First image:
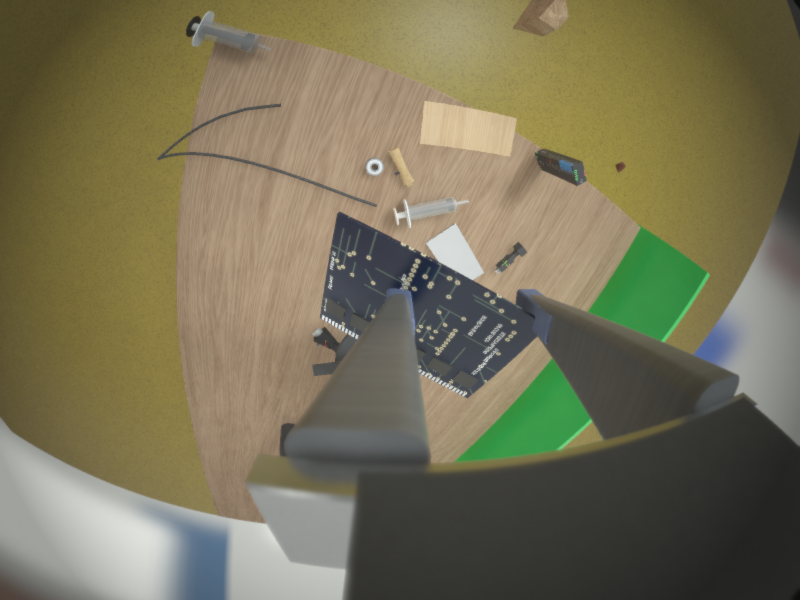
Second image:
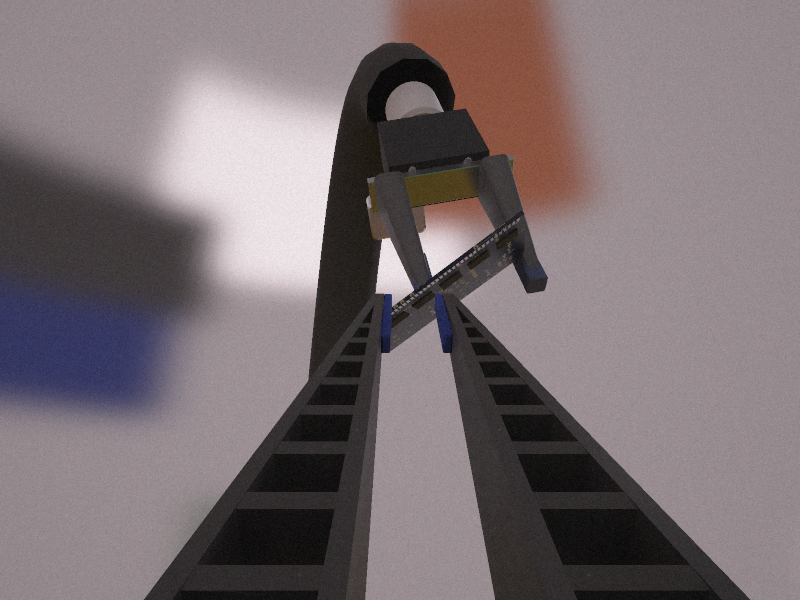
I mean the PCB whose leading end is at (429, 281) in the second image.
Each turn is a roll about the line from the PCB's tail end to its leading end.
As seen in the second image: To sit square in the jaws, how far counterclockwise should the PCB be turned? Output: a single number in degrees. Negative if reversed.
-24
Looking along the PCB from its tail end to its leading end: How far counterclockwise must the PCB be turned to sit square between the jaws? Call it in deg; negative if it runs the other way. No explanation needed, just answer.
24
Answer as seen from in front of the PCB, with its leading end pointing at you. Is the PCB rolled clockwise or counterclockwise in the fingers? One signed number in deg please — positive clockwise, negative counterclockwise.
-24
